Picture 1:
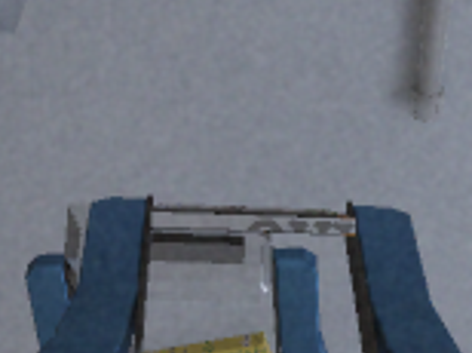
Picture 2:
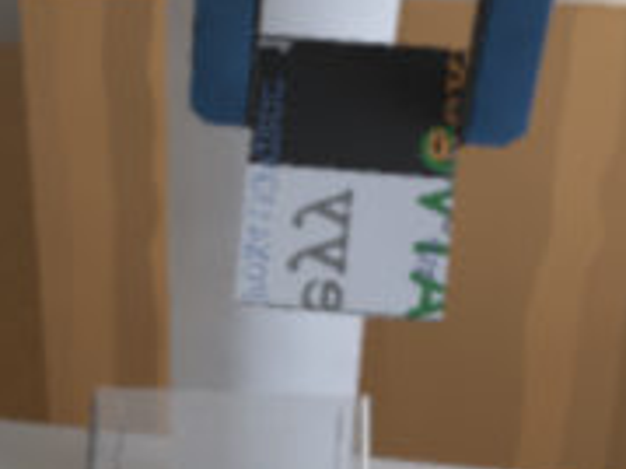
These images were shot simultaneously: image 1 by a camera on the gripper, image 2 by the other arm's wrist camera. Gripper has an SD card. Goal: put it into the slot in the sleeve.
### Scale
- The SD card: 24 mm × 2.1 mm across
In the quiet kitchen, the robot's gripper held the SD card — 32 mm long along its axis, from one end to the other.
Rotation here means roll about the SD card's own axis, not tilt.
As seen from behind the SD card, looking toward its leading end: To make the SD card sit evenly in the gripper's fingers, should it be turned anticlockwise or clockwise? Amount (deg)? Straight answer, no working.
0.0 deg
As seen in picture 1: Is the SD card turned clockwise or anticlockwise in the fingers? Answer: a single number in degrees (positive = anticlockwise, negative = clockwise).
0.0
